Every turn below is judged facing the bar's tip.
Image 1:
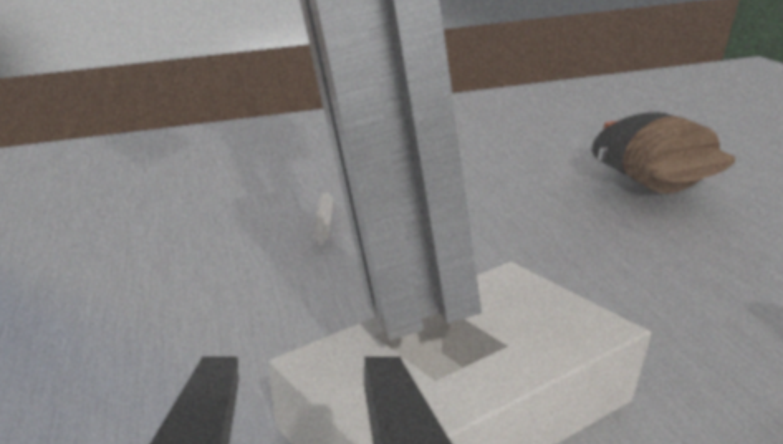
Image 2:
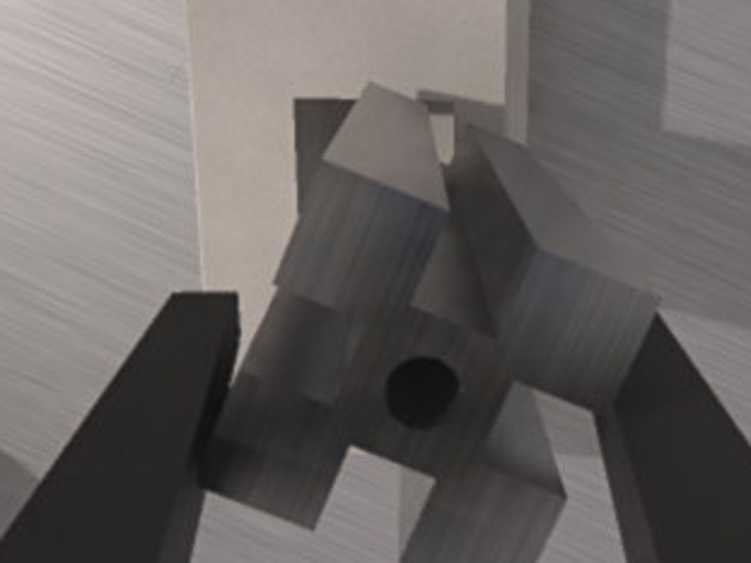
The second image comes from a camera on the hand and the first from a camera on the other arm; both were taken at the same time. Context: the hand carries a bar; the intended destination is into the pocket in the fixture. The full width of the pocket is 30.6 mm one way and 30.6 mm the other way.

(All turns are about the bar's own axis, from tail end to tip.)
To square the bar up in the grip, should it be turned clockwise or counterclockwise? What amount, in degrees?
22° clockwise
